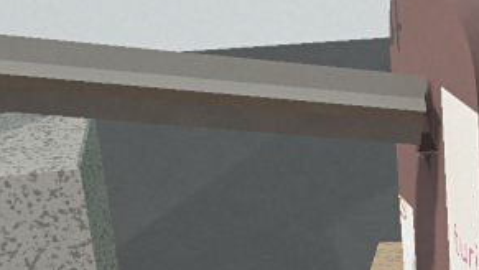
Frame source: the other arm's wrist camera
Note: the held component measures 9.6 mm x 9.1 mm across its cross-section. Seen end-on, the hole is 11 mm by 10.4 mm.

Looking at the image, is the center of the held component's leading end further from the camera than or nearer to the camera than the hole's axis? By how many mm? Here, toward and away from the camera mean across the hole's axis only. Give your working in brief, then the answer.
Tip at (421, 110), hole at (424, 139)
Gap along the axis ≈ 1.3 mm
Pushed straight in, it lands at (430, 109)
Its miss has a component of 10.1 px nearer to the camera
Scale that way ≈ 1.89 px/mm
Offset = 10.1 / 1.89 = 5.3 mm
So: nearer, 5.3 mm
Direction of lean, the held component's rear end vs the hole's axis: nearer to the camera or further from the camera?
further
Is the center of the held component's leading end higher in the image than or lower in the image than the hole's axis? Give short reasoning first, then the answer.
Tip at (421, 110), hole at (424, 139)
Gap along the axis ≈ 1.3 mm
Pushed straight in, it lands at (430, 109)
Its miss has a component of 29.1 px toward the top of the picture
Scale that way ≈ 7.04 px/mm
Offset = 29.1 / 7.04 = 4.1 mm
So: higher
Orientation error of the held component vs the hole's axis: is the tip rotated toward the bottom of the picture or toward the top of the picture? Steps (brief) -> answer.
Tip at (421, 110)
50 mm back along its center line: (29, 75)
If it were straight, that would be at (28, 156)
The difference has a component of 82.9 px toward the top of the picture
At about 8.06 px/mm, that's 82.9 / 8.06 = 10.3 mm
Its rear end leans asin(10.3 / 50) = 12° that way, so its tip points toward the bottom of the picture
So: down
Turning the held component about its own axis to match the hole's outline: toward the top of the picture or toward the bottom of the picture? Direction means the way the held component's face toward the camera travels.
down
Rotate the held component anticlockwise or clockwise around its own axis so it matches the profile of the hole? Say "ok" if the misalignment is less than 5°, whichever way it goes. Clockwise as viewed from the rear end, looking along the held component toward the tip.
clockwise
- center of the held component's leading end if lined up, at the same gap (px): (415, 140)
